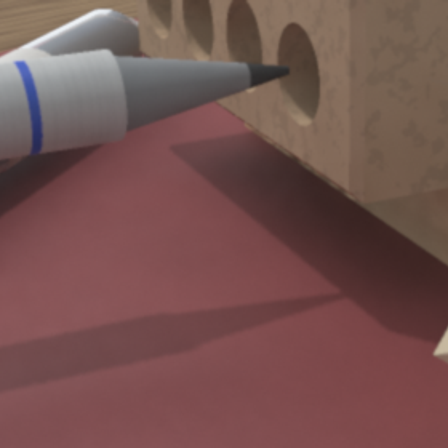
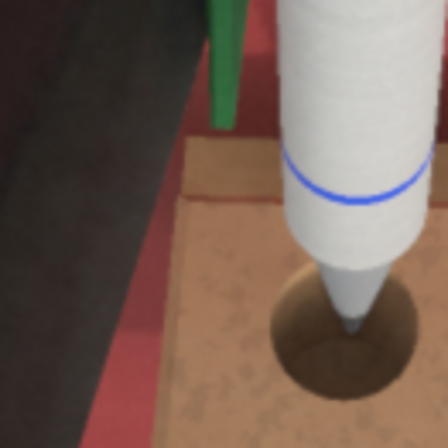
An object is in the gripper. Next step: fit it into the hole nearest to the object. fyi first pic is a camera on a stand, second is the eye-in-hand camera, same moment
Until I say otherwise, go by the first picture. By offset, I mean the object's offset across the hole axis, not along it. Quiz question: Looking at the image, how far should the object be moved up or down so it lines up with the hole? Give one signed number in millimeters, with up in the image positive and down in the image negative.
-0.9 mm
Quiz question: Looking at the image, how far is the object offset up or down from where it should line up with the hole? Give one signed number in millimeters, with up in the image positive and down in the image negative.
+0.9 mm
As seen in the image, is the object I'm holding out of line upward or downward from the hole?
upward
